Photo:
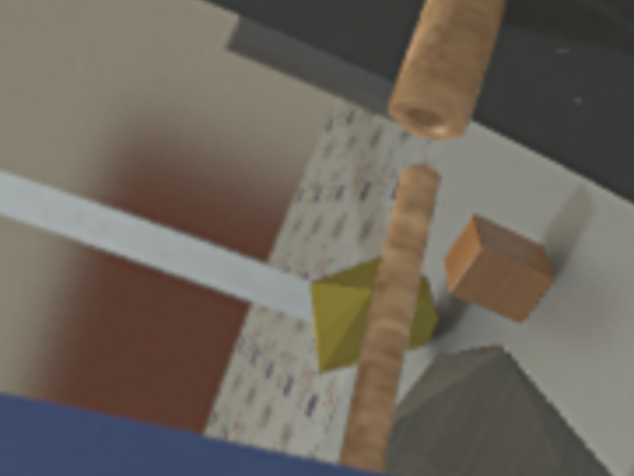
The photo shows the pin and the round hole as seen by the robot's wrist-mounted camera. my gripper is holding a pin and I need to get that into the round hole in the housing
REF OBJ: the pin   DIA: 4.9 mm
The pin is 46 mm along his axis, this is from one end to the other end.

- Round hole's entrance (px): [426, 121]
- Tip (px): [421, 172]
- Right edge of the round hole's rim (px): [445, 127]
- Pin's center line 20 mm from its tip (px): [391, 314]
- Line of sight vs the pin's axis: 54.5°
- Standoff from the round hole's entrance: 0.010 m
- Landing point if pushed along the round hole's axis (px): [443, 106]
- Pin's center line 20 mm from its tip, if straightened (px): [375, 323]
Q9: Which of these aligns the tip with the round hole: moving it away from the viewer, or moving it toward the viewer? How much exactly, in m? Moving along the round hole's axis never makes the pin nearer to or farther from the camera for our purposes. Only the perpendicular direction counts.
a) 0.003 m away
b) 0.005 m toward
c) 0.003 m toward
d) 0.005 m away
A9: d
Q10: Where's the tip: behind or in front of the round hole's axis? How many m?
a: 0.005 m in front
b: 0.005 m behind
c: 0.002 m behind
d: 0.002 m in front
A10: a
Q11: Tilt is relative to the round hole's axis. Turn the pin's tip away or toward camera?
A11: toward
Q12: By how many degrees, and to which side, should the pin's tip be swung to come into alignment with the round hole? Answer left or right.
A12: 4.1 degrees, right
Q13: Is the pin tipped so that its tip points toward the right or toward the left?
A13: Its tip points toward the left.
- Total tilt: 12.0°
